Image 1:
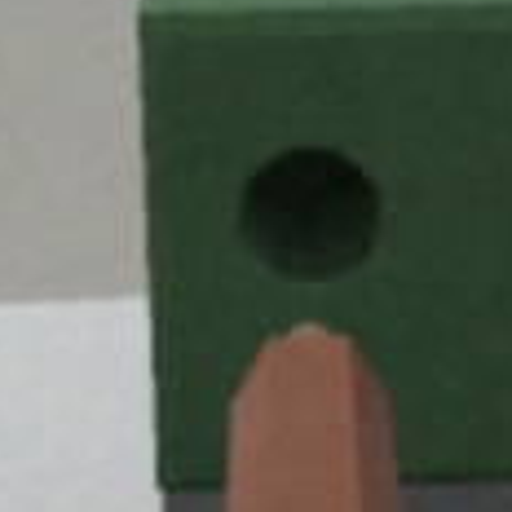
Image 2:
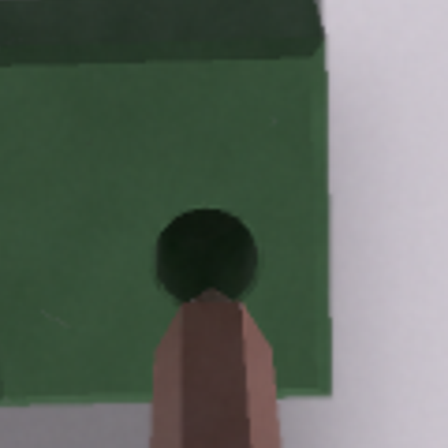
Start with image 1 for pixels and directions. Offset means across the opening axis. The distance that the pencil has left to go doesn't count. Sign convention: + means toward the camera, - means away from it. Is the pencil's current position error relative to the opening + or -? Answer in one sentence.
The error is -.
